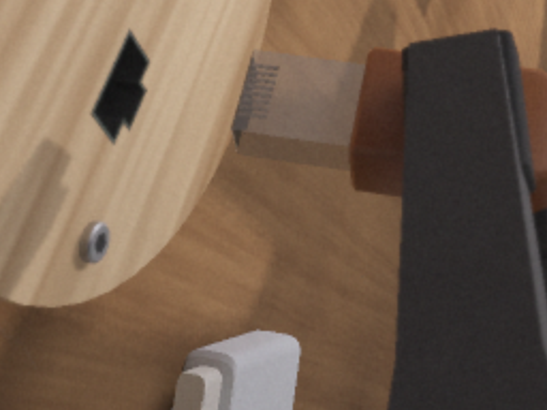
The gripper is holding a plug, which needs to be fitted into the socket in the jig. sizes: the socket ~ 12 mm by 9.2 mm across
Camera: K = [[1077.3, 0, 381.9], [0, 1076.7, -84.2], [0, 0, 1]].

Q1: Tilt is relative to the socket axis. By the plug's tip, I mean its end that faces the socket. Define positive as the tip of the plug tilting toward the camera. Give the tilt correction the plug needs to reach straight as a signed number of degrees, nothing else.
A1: -10.8
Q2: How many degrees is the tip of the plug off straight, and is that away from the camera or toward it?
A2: 10.8°, toward the camera
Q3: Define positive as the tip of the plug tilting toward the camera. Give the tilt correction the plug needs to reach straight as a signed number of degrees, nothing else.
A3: -10.8
